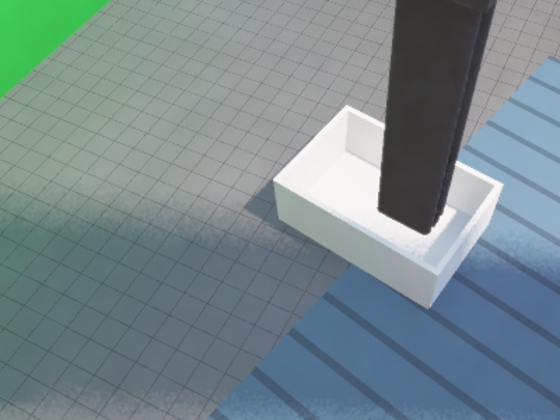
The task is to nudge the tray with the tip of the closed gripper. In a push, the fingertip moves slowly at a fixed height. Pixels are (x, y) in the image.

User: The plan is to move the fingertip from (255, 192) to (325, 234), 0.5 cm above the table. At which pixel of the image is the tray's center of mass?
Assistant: (385, 207)

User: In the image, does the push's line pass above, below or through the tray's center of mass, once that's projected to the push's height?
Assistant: Below it

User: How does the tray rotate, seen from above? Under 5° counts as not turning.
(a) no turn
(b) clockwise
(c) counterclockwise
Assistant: c
